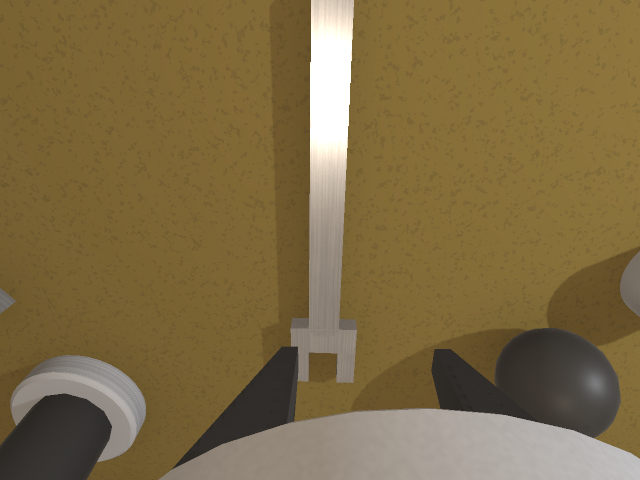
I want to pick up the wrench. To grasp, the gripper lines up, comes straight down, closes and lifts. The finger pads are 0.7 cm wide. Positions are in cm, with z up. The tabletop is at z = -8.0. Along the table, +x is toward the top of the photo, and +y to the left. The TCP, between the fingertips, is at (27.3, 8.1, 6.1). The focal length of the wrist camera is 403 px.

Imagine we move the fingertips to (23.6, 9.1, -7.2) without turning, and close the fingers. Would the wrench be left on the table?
No.
